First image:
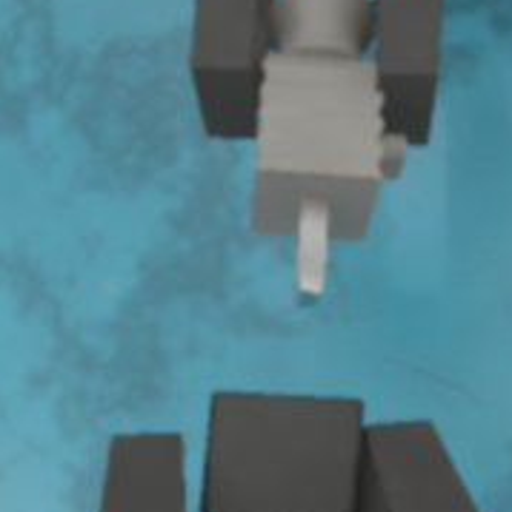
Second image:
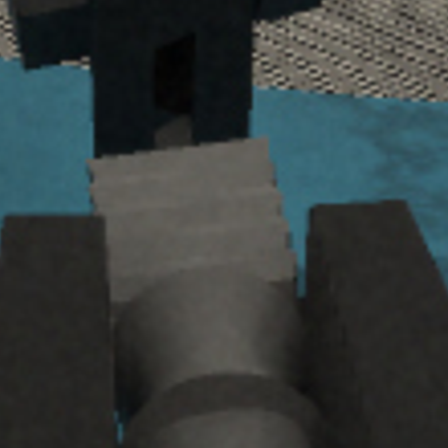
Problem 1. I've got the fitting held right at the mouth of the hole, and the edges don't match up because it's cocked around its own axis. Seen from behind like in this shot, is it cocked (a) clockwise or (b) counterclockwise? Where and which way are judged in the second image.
b
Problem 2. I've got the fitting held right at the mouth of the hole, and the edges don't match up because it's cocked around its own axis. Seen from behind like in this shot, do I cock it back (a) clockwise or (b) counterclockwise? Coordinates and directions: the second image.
a
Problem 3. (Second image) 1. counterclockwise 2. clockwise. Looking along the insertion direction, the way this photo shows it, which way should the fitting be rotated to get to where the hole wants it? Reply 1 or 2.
2
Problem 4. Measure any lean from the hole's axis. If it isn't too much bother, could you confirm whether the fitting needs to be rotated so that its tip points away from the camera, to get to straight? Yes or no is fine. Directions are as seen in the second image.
Yes
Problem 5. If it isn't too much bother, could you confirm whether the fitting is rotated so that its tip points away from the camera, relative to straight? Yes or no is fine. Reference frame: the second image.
No
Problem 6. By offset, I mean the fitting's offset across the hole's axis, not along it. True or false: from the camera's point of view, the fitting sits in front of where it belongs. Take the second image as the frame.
True
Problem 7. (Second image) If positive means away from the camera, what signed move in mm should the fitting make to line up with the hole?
+1 mm
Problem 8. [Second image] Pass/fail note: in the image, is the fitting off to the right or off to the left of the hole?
Off to the left
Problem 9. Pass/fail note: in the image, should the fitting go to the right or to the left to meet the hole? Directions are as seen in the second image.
To the right
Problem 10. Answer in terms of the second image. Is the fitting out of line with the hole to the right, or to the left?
left
